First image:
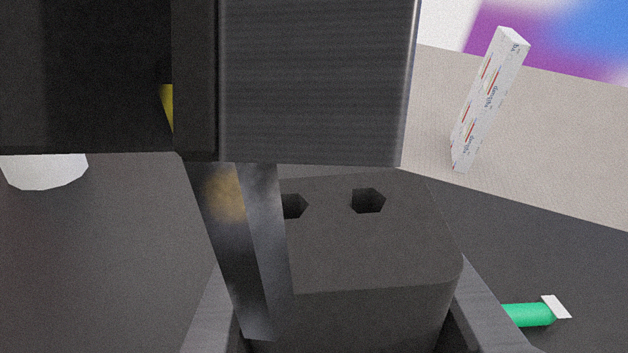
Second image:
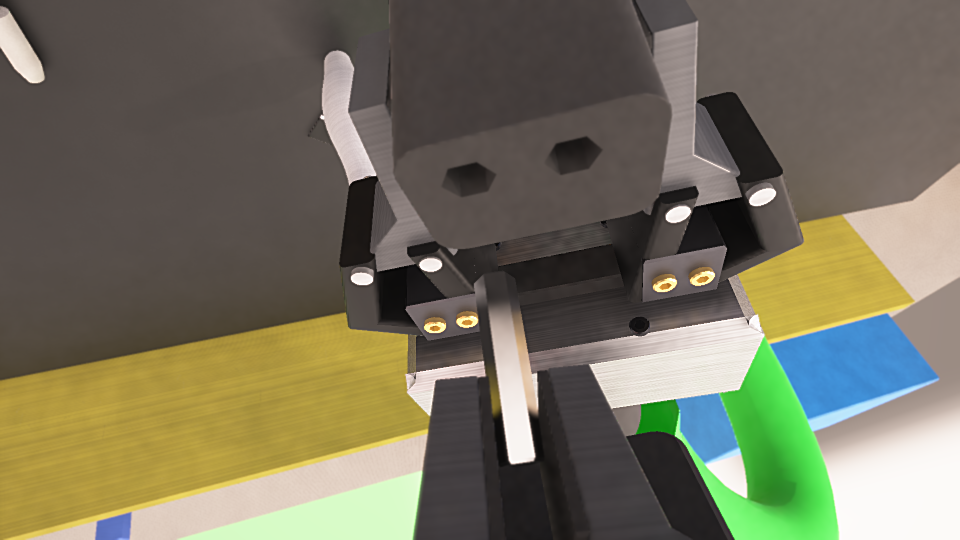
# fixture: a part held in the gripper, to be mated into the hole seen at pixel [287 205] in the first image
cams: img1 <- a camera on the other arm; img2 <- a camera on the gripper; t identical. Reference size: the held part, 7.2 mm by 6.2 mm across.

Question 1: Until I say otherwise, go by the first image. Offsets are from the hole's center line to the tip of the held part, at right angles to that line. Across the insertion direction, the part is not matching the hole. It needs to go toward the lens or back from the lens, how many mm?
Back from the lens, 22 mm.
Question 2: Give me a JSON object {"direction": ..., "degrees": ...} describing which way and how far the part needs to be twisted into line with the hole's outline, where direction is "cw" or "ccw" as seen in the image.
{"direction": "ccw", "degrees": 11}
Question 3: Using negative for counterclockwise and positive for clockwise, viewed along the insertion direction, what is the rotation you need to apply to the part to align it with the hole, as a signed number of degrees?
-11°
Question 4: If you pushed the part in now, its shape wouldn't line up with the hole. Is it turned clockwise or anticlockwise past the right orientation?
It's turned clockwise past it.
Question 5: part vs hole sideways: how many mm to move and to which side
6 mm, right
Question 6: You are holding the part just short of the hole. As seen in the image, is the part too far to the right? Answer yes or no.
No
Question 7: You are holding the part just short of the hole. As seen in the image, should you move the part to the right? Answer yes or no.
Yes
